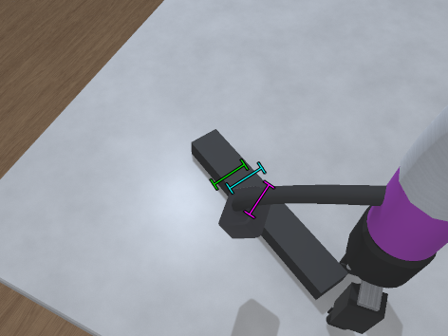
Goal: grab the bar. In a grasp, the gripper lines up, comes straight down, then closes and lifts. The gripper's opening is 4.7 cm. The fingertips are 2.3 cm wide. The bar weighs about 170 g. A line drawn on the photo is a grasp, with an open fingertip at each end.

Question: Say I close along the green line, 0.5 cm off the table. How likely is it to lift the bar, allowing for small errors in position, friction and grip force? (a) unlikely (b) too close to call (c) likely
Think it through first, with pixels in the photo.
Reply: Open fingertips: (214, 184) and (244, 164)
Way in: clear.
The fingers overlap it by 1.7 cm from their tips.
Width at the pads: 3.7 cm
Once gripped, the pads press on it head-on.
Weight: about 170 g
Center of mass: (261, 206), 6.0 cm horizontally from the middle of where it's gripped
The pads can hold that.
Answer: c
